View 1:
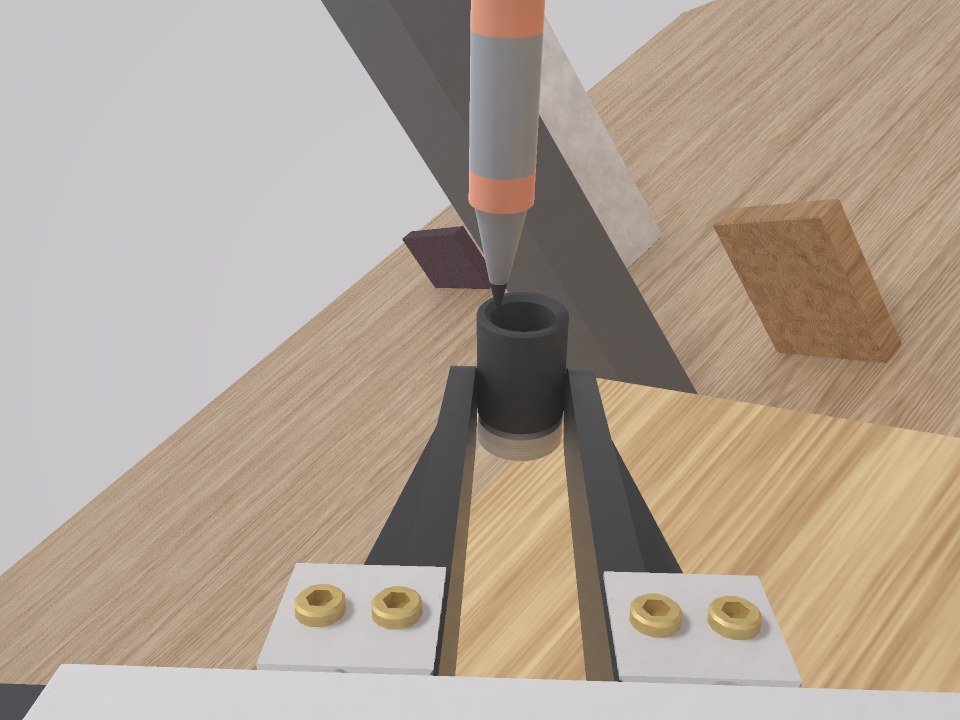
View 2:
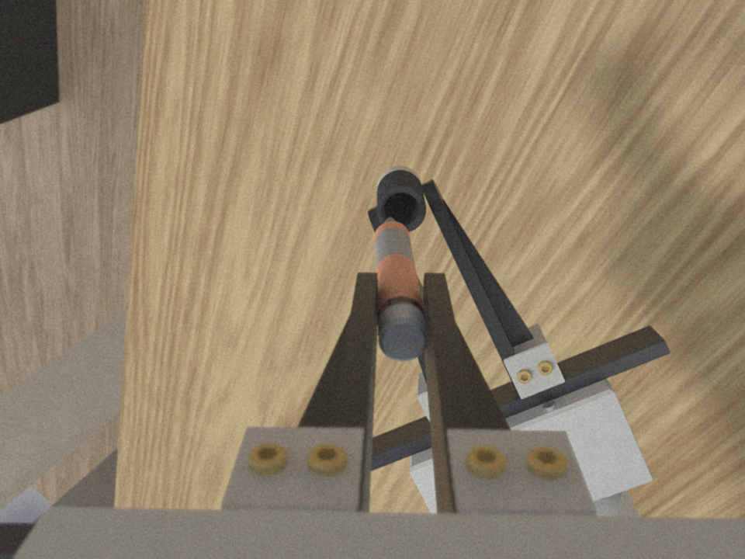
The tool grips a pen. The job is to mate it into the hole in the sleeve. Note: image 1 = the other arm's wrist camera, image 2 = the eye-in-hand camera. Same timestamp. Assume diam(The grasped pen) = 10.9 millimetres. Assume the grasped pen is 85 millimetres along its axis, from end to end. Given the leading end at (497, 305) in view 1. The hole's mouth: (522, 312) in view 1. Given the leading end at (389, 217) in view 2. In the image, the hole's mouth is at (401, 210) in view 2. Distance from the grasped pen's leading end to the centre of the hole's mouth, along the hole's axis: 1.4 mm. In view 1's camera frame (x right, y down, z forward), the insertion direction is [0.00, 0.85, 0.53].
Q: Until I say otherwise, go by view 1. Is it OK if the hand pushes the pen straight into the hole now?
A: Not yet. Shift the pen 4.5 mm right. Then guide it straight in.
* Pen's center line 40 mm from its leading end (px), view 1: (505, 79)
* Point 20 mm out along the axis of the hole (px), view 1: (525, 208)
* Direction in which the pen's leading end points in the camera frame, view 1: [-0.02, 0.84, 0.54]
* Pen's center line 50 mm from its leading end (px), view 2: (396, 277)
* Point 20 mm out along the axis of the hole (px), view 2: (403, 230)
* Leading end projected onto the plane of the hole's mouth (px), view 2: (389, 216)
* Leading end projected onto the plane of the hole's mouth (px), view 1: (497, 312)

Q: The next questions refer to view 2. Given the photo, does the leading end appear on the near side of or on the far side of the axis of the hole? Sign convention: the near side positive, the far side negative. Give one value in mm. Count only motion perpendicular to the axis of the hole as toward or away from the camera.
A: -1.8

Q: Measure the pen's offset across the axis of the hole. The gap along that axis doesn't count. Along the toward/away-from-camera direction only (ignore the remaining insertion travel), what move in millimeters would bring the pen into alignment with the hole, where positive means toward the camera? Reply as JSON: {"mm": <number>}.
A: {"mm": 1.8}

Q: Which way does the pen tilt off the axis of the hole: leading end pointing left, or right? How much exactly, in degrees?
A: Left, 1°

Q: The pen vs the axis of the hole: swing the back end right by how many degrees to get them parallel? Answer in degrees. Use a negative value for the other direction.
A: -1
